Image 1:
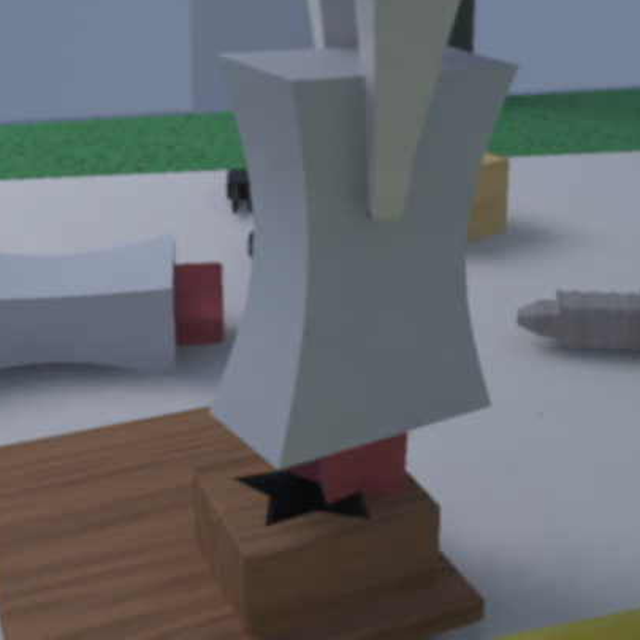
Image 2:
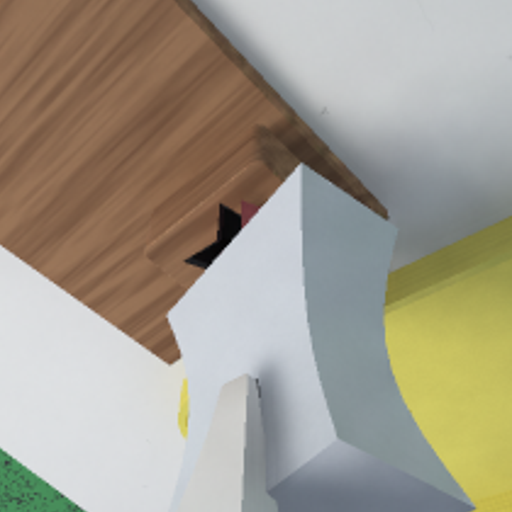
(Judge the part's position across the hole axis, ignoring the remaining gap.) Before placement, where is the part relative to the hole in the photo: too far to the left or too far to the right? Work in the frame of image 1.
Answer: It's too far to the right.

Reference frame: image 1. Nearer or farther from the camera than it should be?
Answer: farther

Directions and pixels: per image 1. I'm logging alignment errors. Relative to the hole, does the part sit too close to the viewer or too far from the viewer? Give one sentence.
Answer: It sits too far from the viewer.

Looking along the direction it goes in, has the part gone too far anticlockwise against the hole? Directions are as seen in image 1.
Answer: Yes

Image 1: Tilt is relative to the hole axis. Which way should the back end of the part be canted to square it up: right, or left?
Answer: It should be canted left.
